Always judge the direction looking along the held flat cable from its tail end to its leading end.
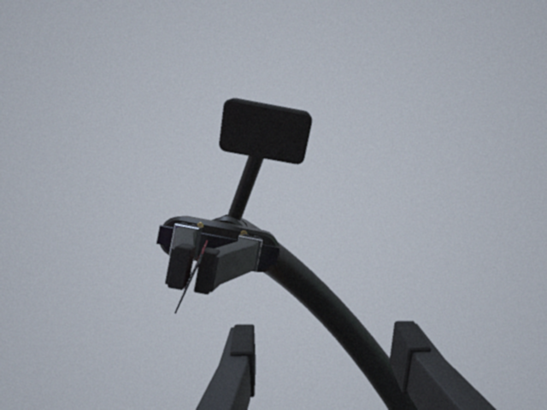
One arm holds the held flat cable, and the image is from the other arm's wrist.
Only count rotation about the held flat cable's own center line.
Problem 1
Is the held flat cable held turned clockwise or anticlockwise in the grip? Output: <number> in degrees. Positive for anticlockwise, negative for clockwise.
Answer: 15
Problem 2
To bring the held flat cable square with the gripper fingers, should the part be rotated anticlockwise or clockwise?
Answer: Clockwise
